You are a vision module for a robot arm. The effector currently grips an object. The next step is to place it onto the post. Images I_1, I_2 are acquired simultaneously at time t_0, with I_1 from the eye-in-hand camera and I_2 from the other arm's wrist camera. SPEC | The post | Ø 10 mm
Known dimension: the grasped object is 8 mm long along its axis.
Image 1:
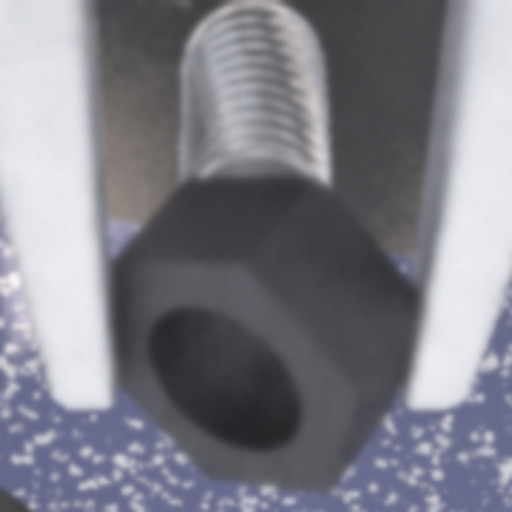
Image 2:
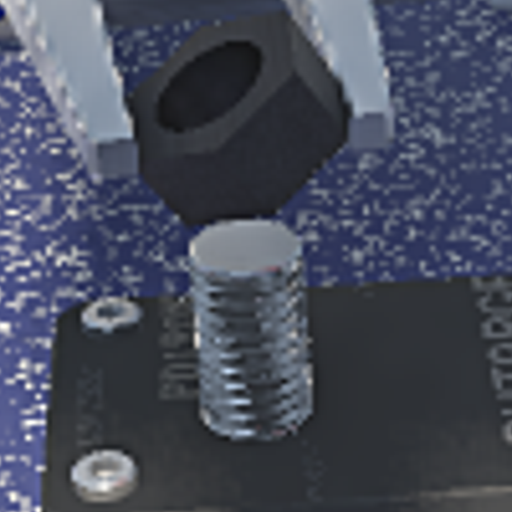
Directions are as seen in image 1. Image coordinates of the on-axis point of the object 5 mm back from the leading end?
[254, 344]
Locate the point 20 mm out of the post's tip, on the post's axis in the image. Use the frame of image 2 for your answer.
[231, 35]
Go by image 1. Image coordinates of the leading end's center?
[296, 292]
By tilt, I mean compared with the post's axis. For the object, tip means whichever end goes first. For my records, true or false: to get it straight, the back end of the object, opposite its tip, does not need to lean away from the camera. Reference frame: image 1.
True
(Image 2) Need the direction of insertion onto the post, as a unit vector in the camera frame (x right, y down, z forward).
[-0.05, 0.85, 0.52]
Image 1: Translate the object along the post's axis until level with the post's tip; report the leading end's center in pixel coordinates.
[292, 208]
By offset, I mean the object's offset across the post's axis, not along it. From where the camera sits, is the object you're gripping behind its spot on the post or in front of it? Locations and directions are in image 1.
In front
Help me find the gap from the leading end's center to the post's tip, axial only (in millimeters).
8.2 mm
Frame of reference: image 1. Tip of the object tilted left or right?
Right
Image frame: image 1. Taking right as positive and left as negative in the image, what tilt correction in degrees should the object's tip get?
-31°
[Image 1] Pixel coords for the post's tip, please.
[256, 219]
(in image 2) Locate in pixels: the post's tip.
[245, 244]
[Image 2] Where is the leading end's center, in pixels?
[264, 153]
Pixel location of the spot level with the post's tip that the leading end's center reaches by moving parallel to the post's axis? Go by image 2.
[270, 236]
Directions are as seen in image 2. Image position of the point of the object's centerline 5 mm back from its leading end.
[232, 114]
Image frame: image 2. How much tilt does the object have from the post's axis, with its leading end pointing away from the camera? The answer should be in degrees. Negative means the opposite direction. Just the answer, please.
9
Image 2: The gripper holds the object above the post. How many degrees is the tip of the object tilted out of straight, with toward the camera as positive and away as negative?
-9°
